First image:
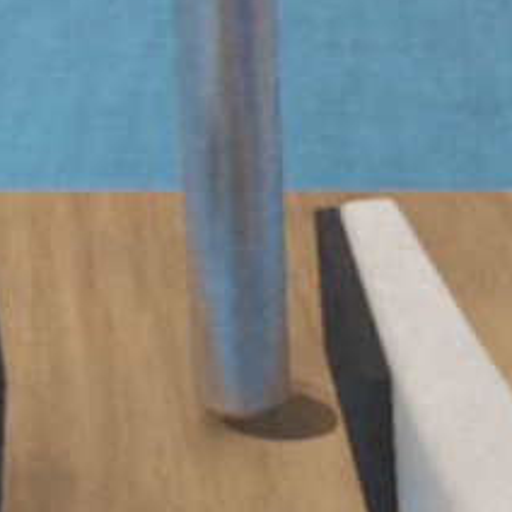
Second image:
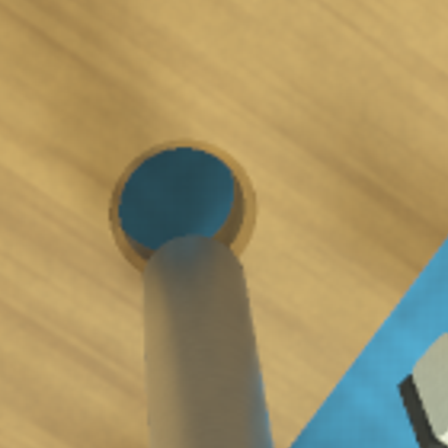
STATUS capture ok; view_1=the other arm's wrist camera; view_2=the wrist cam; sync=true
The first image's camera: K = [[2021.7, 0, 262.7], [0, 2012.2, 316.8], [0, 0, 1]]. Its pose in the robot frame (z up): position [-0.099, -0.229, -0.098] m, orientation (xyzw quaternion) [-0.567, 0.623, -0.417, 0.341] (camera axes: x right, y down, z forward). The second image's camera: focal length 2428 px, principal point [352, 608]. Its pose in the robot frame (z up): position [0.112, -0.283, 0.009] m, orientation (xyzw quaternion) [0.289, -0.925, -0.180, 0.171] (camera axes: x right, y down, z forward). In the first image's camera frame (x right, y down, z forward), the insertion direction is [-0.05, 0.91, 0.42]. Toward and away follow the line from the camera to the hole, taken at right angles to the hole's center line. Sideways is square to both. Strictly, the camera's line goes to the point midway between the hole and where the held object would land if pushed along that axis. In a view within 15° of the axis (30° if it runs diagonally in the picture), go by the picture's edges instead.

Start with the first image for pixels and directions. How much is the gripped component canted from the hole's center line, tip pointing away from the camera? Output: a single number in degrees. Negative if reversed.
-5
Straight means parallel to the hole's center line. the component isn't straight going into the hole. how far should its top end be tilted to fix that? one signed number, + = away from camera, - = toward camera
-5°
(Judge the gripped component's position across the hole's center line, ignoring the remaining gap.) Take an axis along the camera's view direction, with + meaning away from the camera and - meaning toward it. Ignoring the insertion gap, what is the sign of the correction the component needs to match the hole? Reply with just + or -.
+
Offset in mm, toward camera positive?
4 mm
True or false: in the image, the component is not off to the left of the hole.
False
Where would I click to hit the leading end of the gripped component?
[242, 401]
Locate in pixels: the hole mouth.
[280, 408]
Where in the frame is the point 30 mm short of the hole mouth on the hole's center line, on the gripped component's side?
[299, 81]
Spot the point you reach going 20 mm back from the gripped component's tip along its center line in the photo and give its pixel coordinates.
[231, 176]
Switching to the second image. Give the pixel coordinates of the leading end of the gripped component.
[193, 282]
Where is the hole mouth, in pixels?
[183, 212]
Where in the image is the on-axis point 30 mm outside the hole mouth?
[248, 336]
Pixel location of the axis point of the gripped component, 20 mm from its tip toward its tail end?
[203, 371]
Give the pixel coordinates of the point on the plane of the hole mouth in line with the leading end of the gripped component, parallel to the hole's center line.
[188, 272]
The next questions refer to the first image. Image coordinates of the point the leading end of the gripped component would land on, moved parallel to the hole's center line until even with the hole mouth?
[240, 427]
